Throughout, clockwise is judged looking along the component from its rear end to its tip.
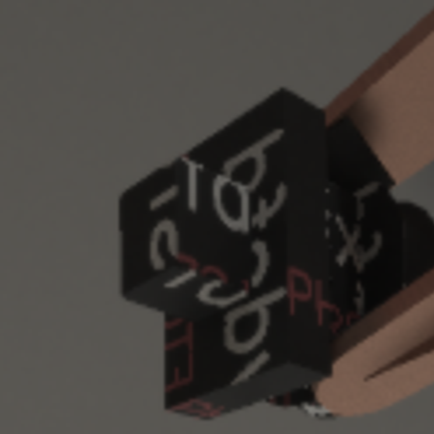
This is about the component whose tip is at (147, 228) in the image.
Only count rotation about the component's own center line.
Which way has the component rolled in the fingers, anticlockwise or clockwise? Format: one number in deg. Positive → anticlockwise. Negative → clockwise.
23
